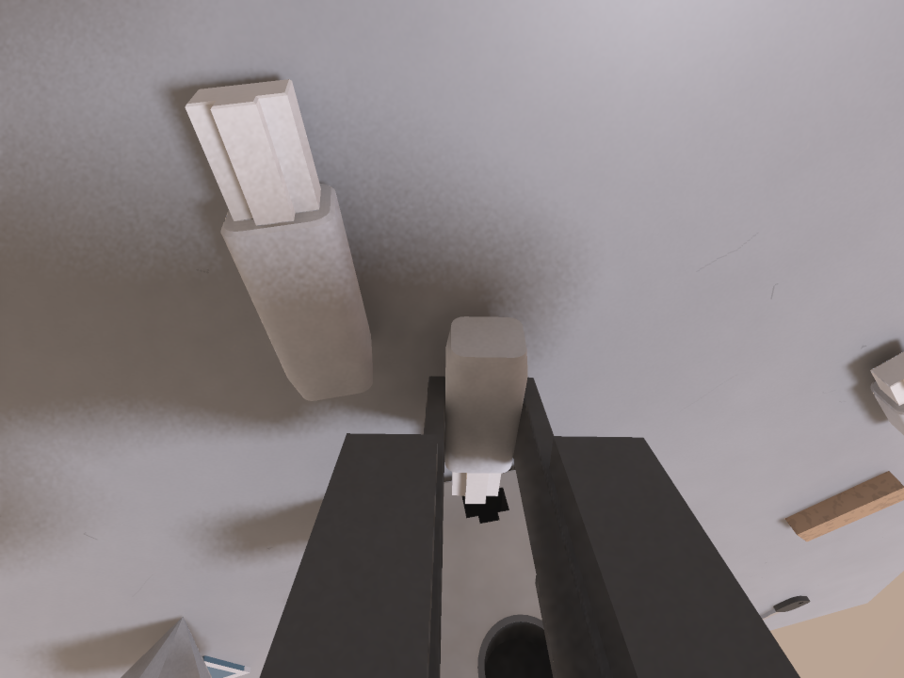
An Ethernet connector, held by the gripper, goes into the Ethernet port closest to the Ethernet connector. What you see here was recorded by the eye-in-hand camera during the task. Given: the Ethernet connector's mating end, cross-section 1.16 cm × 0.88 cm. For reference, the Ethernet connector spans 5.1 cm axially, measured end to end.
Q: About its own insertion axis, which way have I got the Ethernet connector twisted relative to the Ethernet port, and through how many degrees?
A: Clockwise, through 10 degrees.
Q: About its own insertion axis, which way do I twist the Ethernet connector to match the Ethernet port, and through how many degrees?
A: Counterclockwise, through 10 degrees.
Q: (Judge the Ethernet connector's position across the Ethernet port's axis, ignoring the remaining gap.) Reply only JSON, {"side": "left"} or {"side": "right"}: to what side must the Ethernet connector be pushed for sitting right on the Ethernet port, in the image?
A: {"side": "right"}
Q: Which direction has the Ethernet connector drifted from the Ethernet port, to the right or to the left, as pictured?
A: It has drifted to the left.
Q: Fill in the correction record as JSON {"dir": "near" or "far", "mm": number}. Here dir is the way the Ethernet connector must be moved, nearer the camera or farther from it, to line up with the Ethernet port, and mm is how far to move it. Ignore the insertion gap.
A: {"dir": "far", "mm": 1.6}
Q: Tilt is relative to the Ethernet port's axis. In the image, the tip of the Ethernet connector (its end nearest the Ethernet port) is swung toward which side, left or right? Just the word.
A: left
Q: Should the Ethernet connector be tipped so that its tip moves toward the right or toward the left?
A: Its tip should move toward the right.
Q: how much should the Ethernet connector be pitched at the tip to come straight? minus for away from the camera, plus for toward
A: -2°
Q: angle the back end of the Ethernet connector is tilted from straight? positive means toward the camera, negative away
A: -2°
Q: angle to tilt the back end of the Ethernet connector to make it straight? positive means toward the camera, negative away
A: +2°
